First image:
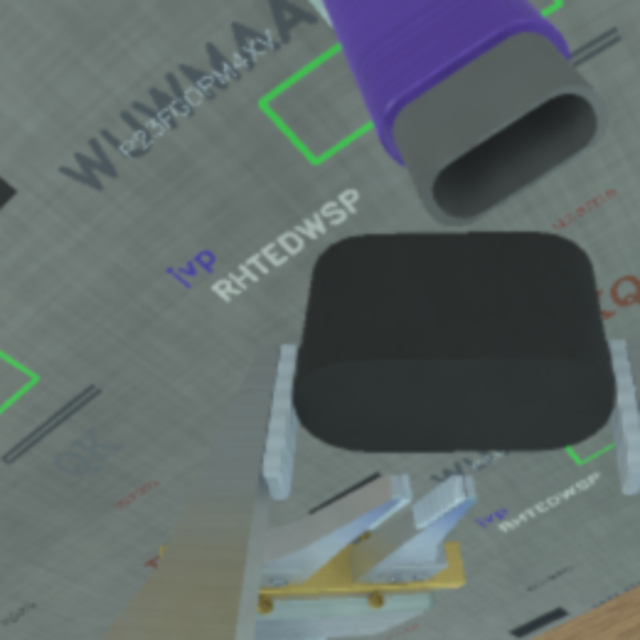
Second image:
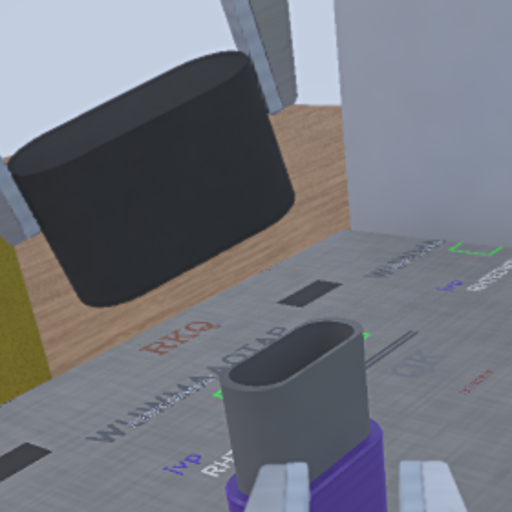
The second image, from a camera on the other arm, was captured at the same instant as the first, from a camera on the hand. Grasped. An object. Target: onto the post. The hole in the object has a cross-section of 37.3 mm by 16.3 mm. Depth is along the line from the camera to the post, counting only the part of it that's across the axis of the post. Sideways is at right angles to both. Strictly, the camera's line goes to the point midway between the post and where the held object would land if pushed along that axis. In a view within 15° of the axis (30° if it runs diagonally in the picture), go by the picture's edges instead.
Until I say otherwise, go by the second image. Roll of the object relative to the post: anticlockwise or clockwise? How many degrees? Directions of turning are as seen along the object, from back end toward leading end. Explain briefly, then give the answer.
Across its leading end, its midline runs from (80, 301) to (289, 190)
Matched to the post, that would run from (110, 314) to (254, 183)
So it's rolled about 30° clockwise
So: Clockwise, 30°
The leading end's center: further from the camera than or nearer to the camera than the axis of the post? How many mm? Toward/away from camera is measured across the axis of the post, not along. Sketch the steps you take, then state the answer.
The second image: leading end at (186, 244), post at (293, 351)
The first image: leading end at (453, 281), post at (515, 157)
Let g be the gap along the axis, d the offset away from the second image's camera, and s the offset to the right in the second image
s ≈ -16.0 mm
In the second image it looks 19.5 mm out along the axis: 0.92 g + 0.39 d + 0.02 s = 19.5
In the first image it looks 10.3 mm out along the axis: 0.6 g - 0.55 d + 0.58 s = 10.3
Solving: g = 25.1 mm, d = -8.3 mm
So: Nearer, 8.3 mm
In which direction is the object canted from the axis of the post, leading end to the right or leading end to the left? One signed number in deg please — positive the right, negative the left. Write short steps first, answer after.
Leading end at (186, 244)
20 mm back along its center line: (135, 127)
If it were straight, that would be at (163, 115)
The difference has a component of 29.3 px to the left
At about 6.52 px/mm, that's 29.3 / 6.52 = 4.5 mm
Its back end leans asin(4.5 / 20) = 13° that way, so its leading end points to the right
So: 13
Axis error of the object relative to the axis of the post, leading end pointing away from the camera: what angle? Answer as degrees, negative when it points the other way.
8
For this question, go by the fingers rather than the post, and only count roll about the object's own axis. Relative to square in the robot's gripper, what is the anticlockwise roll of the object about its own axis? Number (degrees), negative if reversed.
0
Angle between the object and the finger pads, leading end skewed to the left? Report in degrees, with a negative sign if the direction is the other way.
0
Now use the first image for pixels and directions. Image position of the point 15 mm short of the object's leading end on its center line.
(453, 361)
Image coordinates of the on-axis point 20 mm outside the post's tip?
(558, 225)
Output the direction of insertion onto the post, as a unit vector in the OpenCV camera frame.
[-0.23, -0.73, 0.65]
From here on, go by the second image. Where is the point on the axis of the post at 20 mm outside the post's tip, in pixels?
(280, 247)
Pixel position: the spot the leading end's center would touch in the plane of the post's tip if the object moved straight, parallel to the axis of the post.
(211, 381)
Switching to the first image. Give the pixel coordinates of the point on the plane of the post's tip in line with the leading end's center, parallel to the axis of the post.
(413, 188)
